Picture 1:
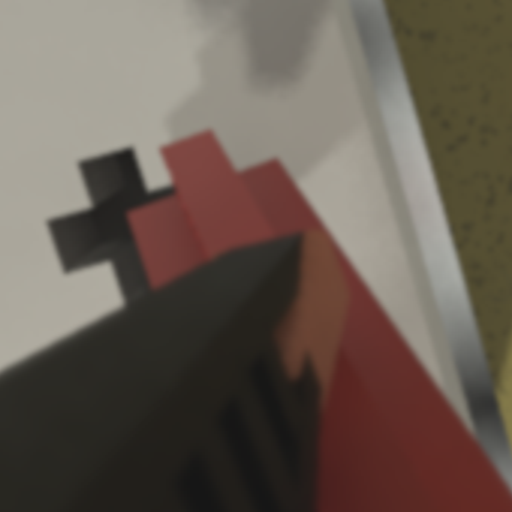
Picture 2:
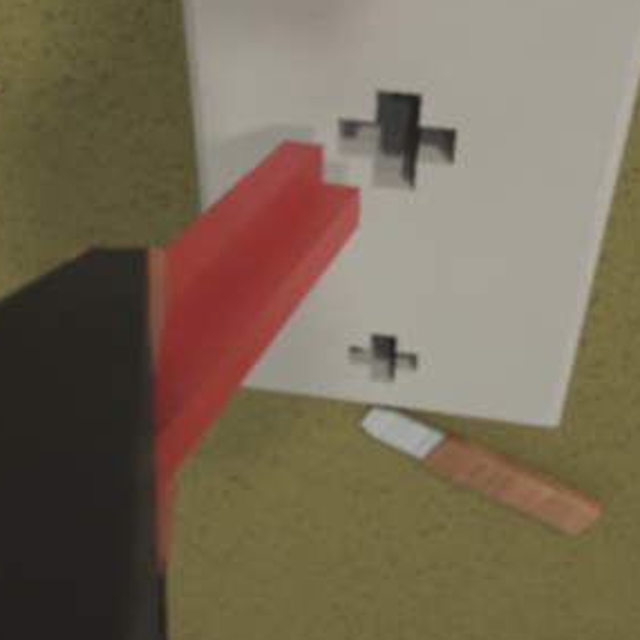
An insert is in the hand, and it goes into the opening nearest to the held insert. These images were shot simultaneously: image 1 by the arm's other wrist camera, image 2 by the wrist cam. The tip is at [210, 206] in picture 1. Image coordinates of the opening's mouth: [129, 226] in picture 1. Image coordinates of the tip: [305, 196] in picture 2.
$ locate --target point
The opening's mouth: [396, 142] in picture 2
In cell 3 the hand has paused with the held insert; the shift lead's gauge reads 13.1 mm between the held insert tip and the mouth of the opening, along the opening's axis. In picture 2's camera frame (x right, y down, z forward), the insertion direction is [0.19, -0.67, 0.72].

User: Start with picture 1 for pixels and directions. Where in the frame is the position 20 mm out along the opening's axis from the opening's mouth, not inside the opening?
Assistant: [98, 251]

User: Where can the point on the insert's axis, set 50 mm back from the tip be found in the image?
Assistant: [320, 423]

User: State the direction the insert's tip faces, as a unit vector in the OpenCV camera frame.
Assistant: [-0.34, -0.34, 0.87]

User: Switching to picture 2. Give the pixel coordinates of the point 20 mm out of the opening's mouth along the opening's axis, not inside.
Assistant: [378, 233]

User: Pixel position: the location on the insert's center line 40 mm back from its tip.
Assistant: [176, 337]

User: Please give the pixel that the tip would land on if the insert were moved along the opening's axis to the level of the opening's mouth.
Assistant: [321, 139]

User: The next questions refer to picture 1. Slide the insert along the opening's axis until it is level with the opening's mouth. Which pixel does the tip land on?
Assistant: [221, 193]

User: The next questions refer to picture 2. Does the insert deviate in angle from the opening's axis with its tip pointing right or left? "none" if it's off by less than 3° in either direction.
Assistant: right

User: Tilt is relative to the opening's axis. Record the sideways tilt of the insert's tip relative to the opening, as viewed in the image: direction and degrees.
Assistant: Right, 12°

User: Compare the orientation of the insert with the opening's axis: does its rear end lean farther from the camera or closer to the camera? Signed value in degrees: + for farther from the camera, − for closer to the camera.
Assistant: -14

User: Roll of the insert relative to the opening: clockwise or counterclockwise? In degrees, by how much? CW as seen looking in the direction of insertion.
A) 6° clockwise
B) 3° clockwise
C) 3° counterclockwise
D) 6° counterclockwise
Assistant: C

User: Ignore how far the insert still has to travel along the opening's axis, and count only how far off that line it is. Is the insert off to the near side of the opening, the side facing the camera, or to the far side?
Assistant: far

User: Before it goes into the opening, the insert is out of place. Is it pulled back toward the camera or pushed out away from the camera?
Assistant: Pushed out

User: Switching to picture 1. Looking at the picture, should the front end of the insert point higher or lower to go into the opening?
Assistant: lower
